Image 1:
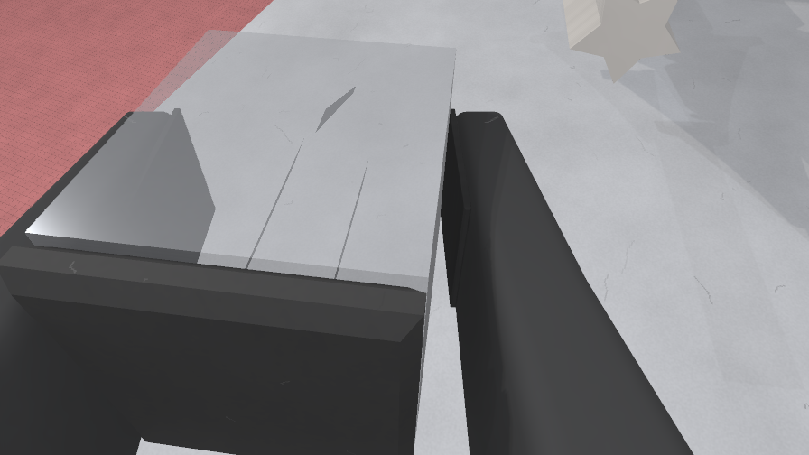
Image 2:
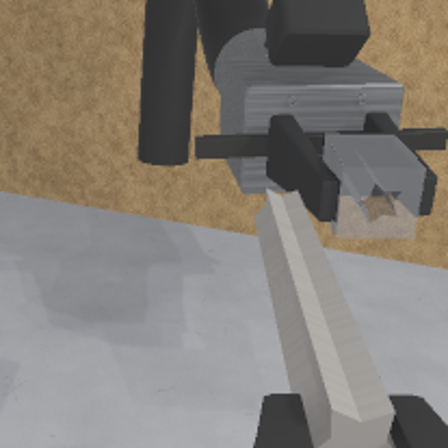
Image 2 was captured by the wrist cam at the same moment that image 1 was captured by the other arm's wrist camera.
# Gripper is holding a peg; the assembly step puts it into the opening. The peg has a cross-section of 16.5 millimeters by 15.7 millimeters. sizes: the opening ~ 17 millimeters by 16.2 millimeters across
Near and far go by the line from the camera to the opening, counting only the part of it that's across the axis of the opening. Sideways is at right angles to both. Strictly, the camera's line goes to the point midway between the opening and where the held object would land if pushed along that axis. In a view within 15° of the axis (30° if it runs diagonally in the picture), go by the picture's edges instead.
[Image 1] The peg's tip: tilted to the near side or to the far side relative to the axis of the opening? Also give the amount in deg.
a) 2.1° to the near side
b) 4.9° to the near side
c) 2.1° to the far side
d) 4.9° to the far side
d

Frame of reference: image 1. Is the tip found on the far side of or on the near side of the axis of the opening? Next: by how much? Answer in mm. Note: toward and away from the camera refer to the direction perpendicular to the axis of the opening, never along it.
near side, 3.2 mm

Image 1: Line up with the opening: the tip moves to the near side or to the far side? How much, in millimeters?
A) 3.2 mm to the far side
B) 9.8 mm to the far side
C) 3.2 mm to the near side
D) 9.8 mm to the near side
A

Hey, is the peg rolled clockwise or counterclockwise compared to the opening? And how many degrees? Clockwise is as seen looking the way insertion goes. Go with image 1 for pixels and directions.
counterclockwise, 15.3°

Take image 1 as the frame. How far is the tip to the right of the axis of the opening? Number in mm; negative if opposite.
41.1

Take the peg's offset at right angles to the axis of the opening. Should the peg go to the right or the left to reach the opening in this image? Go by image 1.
The left

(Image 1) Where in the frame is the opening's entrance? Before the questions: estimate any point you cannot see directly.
(339, 139)

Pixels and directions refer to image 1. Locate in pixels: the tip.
(629, 34)

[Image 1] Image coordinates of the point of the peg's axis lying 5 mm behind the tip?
(625, 17)

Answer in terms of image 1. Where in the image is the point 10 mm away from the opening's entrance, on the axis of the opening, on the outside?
(353, 100)

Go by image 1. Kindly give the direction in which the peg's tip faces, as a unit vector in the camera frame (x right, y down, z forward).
[-0.13, 0.77, -0.63]

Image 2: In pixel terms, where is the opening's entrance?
(379, 203)

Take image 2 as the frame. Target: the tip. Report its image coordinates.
(279, 209)

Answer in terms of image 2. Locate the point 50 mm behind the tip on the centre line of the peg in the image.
(305, 289)

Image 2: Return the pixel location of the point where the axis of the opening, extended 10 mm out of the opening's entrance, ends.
(388, 216)

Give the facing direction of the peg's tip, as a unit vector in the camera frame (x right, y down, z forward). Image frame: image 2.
[-0.02, -0.29, 0.96]

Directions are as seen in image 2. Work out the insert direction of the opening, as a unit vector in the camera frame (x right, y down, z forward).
[-0.02, -0.37, 0.93]

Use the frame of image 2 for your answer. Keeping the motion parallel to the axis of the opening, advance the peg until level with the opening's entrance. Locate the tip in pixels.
(272, 181)

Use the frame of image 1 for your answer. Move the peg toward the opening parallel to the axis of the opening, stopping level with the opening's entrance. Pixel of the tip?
(662, 113)

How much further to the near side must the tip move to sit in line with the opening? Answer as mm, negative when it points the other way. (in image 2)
-25.9

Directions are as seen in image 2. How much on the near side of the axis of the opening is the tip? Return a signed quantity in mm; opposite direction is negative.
25.9

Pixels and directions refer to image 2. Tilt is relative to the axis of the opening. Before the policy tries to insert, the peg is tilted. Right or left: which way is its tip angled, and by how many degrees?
Left, 2.1 degrees
